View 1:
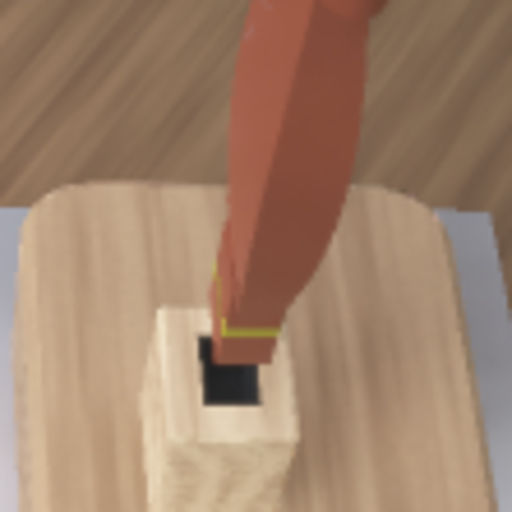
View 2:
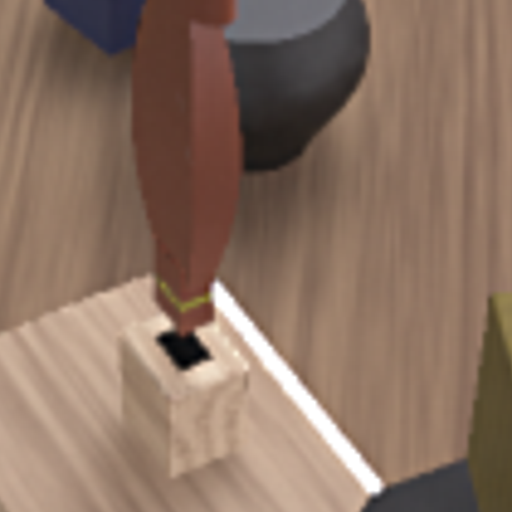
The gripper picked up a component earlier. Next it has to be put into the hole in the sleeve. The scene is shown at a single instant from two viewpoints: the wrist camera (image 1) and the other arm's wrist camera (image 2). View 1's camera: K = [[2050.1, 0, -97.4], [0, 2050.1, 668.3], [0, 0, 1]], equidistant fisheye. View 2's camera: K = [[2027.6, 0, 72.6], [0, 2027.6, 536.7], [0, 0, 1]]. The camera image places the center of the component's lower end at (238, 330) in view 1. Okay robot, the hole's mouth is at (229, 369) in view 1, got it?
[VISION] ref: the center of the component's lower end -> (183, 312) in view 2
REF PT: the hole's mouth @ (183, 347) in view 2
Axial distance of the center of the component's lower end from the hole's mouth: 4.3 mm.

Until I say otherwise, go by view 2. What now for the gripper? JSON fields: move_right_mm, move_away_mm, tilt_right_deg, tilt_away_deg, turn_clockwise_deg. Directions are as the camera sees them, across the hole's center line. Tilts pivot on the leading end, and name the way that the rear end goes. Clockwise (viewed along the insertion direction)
{"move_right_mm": 0.0, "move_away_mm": 0.0, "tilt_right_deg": 0, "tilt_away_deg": 0, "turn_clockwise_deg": 0}
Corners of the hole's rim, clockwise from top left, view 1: (196, 334), (253, 334), (261, 405), (203, 405)
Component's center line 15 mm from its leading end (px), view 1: (277, 177)
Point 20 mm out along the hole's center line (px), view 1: (279, 169)
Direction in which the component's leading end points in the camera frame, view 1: [0.00, 0.40, 0.92]
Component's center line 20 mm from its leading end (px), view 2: (184, 133)
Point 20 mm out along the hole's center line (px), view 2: (184, 175)
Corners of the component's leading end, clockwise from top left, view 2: (153, 302), (186, 289), (214, 323), (180, 337)
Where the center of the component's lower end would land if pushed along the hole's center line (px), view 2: (183, 347)
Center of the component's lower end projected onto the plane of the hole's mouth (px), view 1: (229, 369)
